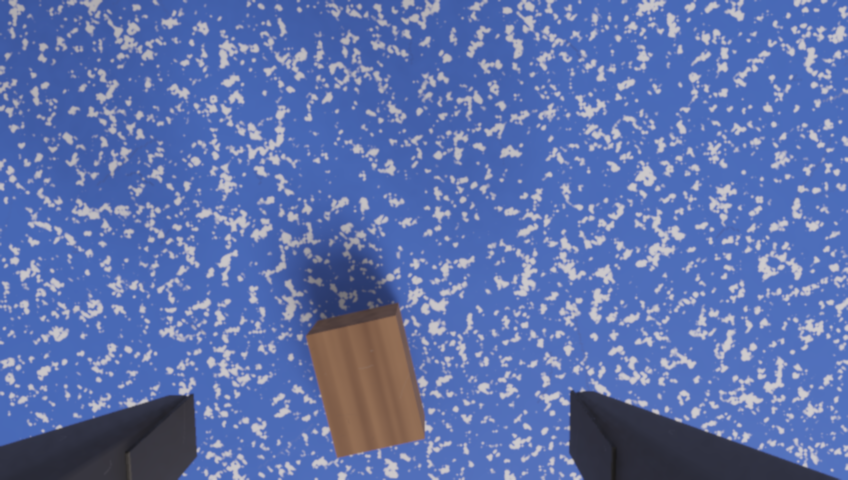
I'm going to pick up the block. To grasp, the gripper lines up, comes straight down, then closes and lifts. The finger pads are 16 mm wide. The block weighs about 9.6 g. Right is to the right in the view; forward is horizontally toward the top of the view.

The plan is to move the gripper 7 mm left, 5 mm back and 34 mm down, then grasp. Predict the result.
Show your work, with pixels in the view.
Open fingertips: [222, 390] and [515, 388]
Their height above the table: 5 mm
Way in: clear.
The fingers overlap it by 12 mm from their tips.
Width at the pads: 28 mm
Once gripped, the pads press on it head-on.
Weight: about 9.6 g
Center of mass: [368, 377], 5 mm horizontally from the middle of where it's gripped
The pads can hold that.
Answer: It's held firmly, and lifts cleanly.

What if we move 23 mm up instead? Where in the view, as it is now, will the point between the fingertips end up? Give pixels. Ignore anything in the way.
[374, 474]

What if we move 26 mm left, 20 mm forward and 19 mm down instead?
[291, 320]

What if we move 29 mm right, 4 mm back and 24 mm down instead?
[490, 398]

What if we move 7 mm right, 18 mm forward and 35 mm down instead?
[414, 316]
